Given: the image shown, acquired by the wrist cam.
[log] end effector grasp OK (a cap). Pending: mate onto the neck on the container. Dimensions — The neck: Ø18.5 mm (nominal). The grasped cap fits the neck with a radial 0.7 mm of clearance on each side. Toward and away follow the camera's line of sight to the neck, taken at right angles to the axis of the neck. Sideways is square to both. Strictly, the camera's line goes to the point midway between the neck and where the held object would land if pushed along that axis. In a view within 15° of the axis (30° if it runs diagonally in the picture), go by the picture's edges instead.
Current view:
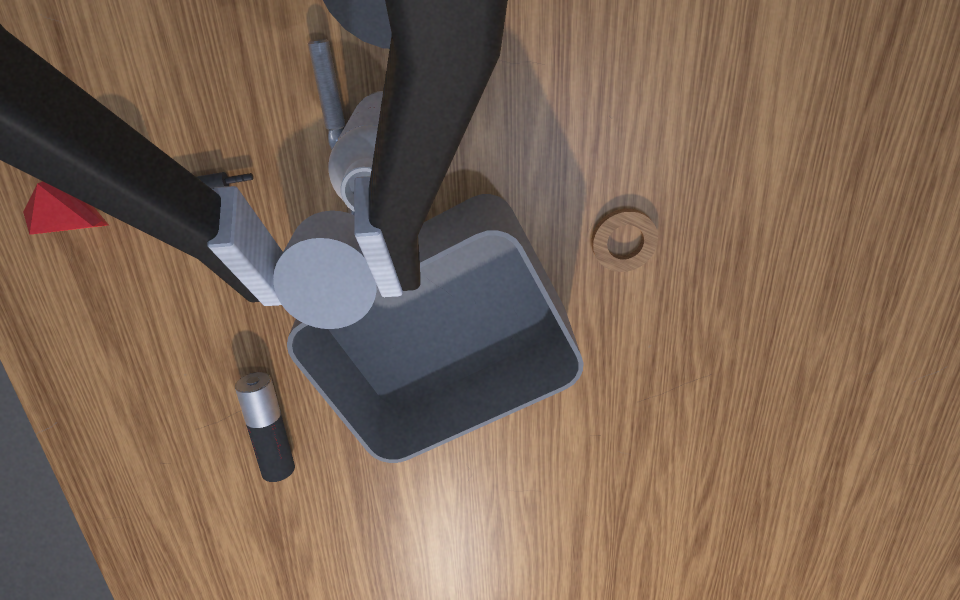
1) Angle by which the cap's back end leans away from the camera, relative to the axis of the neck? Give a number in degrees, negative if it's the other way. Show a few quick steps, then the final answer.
If it were straight, the cap would be seen about 26° from end-on
It's seen about 26° from end-on
Its back end leans 26 - 26 = 0°
Answer: 0
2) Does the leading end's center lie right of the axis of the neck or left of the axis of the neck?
Left
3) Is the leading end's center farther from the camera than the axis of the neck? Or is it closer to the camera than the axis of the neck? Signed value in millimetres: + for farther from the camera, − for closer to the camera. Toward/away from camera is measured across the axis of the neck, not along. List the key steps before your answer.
Leading end at (337, 253), neck at (365, 191)
Gap along the axis ≈ 66.9 mm
Pushed straight on, it lands at (364, 177)
Its miss has a component of 12.6 px closer to the camera
Scale that way ≈ 2.62 px/mm
Offset = 12.6 / 2.62 = 4.8 mm
Answer: -4.8
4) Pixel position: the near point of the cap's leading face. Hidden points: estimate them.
(350, 213)
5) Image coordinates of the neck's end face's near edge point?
(373, 168)
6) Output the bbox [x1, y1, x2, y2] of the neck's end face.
[340, 167, 391, 215]
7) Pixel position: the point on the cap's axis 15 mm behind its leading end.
(327, 278)
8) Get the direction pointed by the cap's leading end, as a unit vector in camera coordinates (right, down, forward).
[-0.04, -0.47, 0.88]
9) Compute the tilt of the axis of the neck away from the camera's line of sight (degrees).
20°
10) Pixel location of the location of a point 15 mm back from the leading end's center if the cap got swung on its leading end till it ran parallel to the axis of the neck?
(328, 278)
